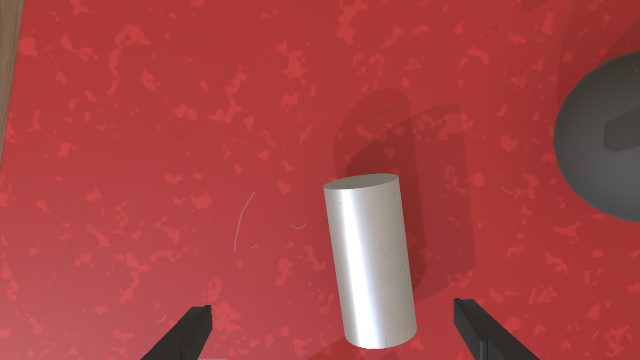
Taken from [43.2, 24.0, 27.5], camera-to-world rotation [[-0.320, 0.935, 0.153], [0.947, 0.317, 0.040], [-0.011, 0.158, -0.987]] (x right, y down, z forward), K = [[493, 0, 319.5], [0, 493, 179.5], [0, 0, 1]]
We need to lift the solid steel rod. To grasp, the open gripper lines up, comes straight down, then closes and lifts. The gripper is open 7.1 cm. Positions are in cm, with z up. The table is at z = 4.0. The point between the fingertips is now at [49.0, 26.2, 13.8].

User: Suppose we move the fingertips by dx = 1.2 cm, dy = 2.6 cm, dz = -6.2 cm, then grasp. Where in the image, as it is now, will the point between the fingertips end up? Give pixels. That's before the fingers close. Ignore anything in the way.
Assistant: [379, 296]

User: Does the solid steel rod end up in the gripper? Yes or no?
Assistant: No

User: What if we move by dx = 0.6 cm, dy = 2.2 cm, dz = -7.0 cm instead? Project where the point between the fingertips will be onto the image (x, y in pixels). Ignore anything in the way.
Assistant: [374, 272]

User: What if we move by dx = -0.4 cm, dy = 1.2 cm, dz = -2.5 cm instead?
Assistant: [366, 282]

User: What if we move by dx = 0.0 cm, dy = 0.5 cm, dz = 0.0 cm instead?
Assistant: [348, 318]

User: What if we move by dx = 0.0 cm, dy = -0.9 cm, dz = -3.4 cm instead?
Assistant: [307, 265]

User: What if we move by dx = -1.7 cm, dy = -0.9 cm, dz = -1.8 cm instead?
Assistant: [321, 234]

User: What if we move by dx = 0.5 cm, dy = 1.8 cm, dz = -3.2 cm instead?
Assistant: [372, 302]
